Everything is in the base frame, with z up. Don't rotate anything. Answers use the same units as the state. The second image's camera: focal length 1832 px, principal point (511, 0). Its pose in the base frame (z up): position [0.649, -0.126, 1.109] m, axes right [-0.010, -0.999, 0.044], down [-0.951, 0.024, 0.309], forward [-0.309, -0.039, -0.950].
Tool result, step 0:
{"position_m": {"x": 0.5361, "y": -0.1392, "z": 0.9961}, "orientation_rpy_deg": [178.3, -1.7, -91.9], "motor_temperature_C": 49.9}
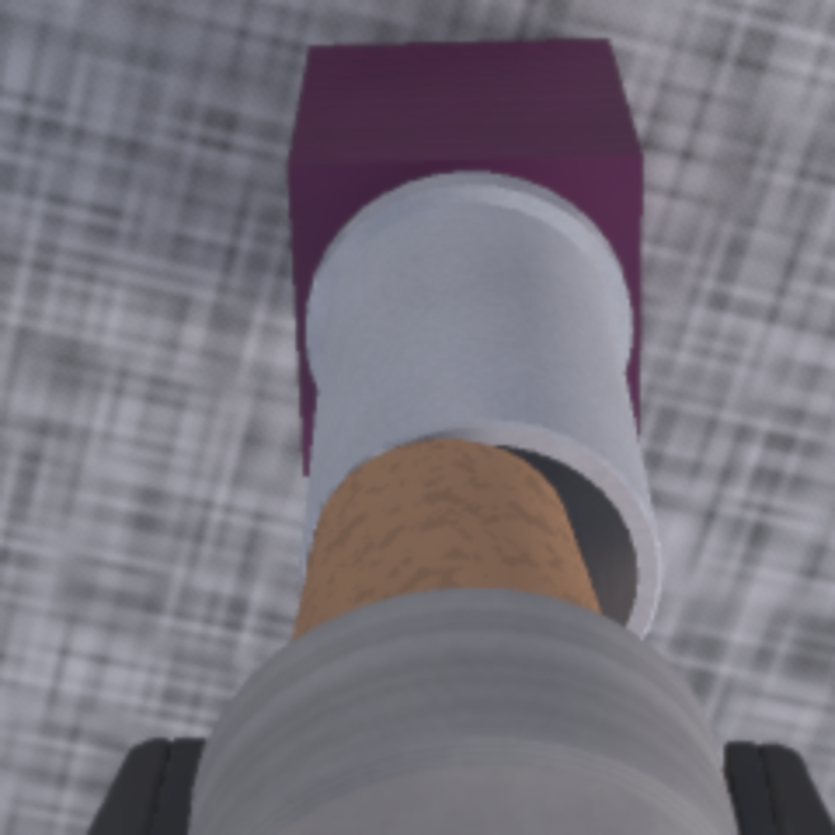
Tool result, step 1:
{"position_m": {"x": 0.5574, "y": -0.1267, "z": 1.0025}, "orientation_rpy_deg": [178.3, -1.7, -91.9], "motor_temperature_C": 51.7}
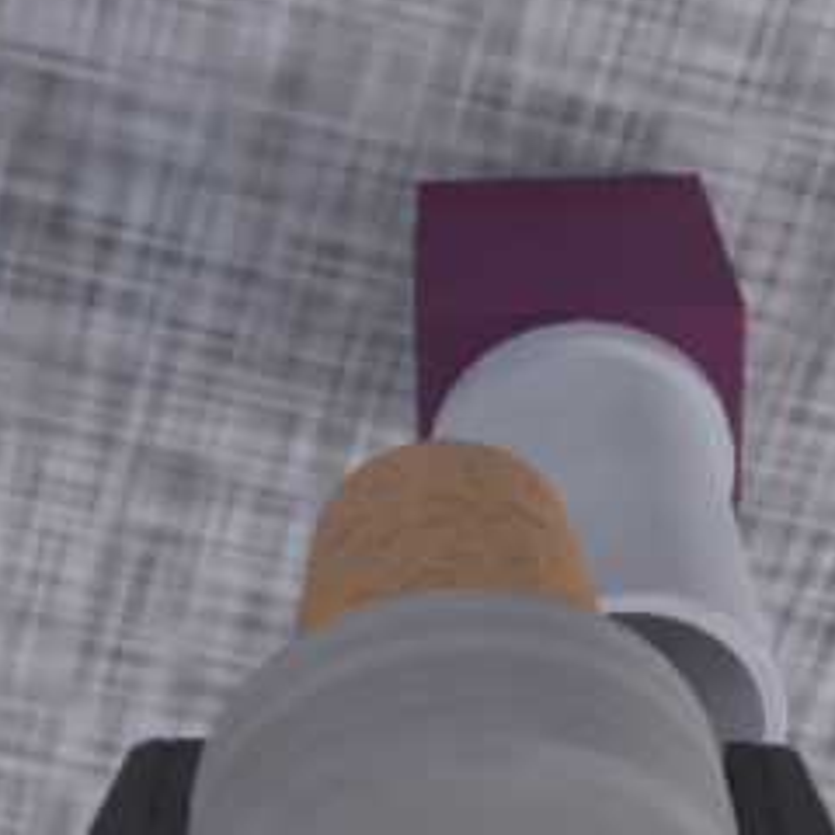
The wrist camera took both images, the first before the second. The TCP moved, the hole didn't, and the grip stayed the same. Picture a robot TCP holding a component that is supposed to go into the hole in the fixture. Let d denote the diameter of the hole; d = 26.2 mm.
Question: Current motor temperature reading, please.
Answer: 51.7 C
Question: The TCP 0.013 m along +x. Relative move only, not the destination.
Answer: {"x": 0.0130, "y": 0.0000, "z": 0.0000}
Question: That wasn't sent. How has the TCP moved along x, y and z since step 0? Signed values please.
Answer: {"x": 0.0213, "y": 0.0125, "z": 0.0064}
